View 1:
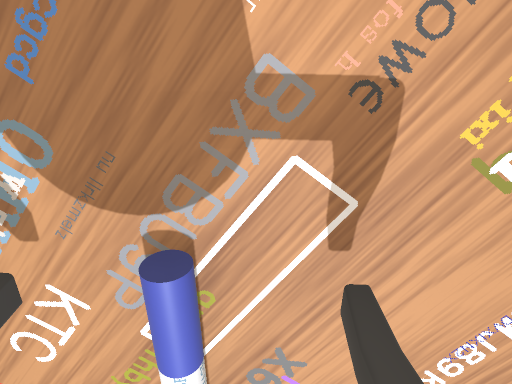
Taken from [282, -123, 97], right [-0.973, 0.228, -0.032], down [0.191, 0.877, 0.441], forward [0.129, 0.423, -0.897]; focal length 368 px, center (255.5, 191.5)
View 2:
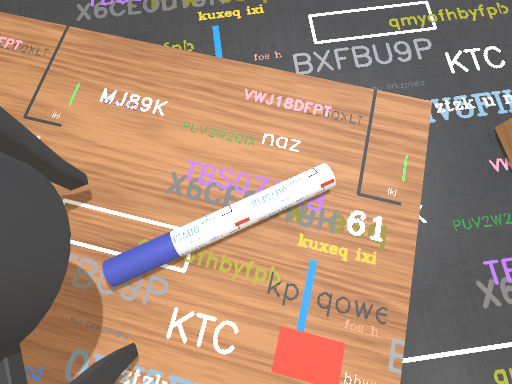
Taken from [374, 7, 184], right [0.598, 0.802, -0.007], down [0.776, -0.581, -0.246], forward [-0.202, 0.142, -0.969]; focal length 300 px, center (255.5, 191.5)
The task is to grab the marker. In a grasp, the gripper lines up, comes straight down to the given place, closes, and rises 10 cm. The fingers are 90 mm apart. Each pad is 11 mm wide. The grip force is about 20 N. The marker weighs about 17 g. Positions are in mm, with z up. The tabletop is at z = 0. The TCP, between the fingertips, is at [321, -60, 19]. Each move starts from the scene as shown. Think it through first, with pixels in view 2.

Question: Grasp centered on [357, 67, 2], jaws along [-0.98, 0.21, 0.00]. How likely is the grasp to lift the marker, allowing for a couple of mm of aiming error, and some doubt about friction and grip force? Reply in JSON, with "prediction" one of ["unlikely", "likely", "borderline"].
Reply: Open fingertips: [286, 125] and [352, 251]
Their height above the table: 2 mm
Way in: clear.
The fingers overlap it by 14 mm from their tips.
Width at the pads: 15 mm
Once gripped, the pads press on it head-on.
Weight: about 17 g
Center of mass: [223, 222], 63 mm horizontally from the middle of where it's gripped
The pads can hold that.
Answer: {"prediction": "likely"}

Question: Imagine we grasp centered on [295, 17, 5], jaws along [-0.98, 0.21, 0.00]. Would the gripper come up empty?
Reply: Open fingertips: [172, 97] and [224, 218]
Their height above the table: 5 mm
Way in: a finger hits the marker at [233, 215].
Answer: Yes.

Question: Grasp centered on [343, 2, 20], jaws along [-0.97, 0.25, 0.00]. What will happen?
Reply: Open fingertips: [190, 154] and [247, 306]
Their height above the table: 20 mm
Way in: clear.
Between the pads: nothing. They close 4 mm short of it.
Answer: The fingers miss it, and close on air.

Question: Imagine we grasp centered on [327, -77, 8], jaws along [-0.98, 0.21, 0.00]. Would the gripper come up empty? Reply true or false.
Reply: Open fingertips: [66, 217] and [113, 371]
Their height above the table: 8 mm
Way in: clear.
Between the pads: nothing. They close 8 mm to the side of it.
Answer: true
